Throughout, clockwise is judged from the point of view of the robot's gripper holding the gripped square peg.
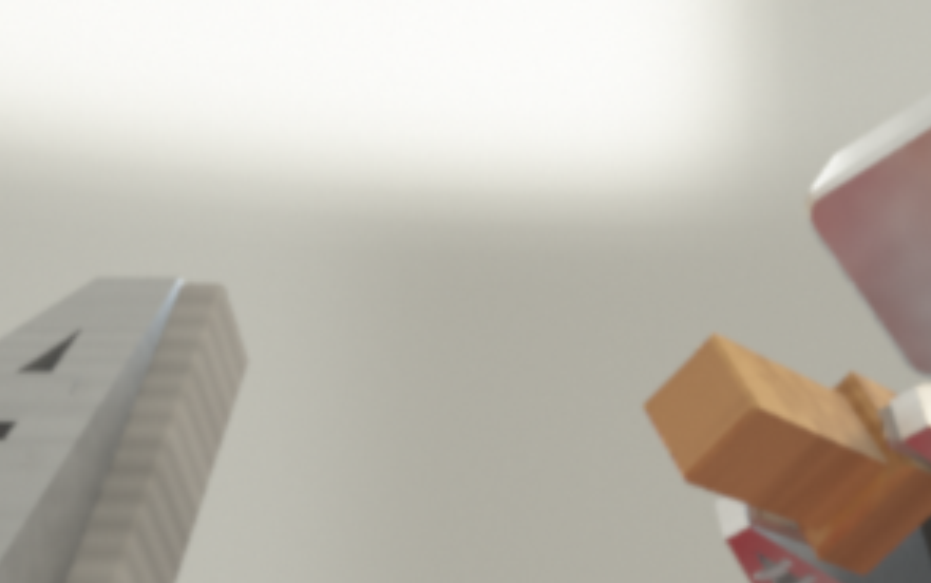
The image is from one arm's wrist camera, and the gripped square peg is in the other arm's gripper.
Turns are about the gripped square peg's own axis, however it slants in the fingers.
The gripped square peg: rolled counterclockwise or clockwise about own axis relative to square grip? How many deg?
15° clockwise
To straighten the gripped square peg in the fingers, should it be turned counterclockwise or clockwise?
Counterclockwise
